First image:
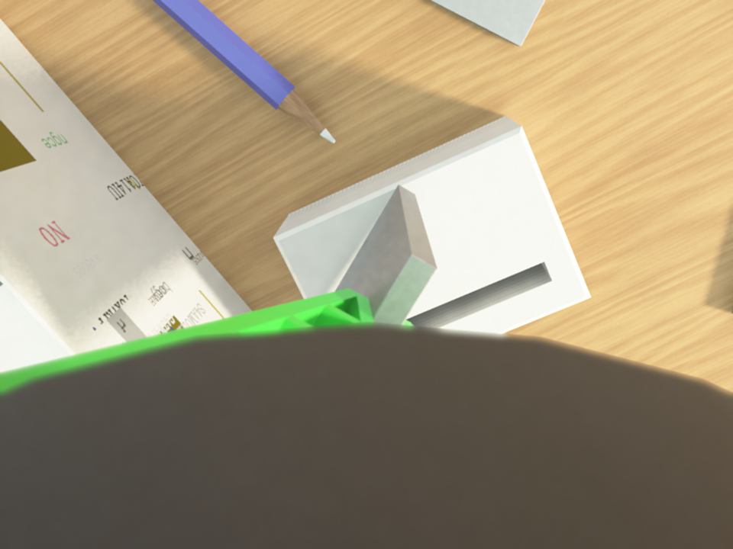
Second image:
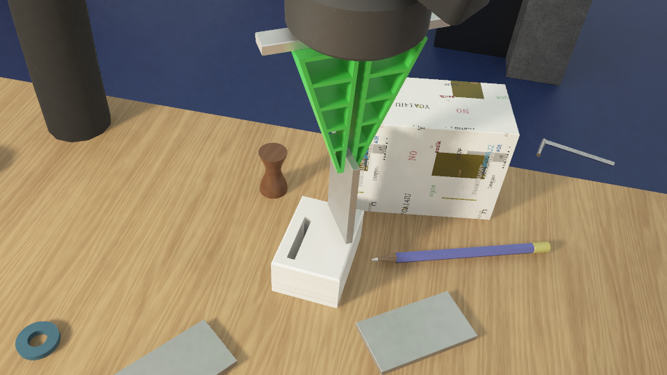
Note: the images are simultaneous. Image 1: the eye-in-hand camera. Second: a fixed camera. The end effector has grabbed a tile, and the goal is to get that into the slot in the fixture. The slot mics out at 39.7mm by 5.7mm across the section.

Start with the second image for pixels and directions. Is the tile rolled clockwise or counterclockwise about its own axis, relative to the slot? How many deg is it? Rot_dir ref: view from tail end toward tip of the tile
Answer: Counterclockwise, 35°

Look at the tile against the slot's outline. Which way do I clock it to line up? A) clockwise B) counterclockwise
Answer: A

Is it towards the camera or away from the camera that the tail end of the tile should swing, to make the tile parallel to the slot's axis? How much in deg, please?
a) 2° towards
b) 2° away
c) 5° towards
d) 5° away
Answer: b

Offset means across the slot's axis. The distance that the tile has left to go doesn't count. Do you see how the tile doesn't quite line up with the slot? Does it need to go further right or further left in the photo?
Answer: It needs to go further left.

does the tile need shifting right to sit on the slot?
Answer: no

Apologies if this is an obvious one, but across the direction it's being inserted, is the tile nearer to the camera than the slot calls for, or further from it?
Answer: further
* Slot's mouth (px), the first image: (475, 301)
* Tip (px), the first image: (367, 255)
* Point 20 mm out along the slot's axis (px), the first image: (483, 328)
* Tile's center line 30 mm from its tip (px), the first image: (365, 289)
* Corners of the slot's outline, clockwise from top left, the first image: (400, 321), (544, 261), (552, 281), (409, 340)
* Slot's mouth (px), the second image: (299, 237)
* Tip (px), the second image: (339, 223)
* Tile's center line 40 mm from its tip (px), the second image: (342, 183)
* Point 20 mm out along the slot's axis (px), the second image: (300, 217)
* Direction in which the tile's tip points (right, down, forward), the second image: [-0.05, 0.69, 0.72]
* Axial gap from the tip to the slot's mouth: 2.2 mm
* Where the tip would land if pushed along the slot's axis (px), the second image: (339, 225)
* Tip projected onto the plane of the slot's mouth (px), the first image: (367, 253)

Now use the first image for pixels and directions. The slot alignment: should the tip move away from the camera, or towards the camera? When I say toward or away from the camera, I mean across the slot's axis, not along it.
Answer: Away

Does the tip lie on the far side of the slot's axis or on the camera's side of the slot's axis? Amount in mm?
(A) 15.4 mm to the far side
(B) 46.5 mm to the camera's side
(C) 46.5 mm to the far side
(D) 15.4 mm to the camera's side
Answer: D
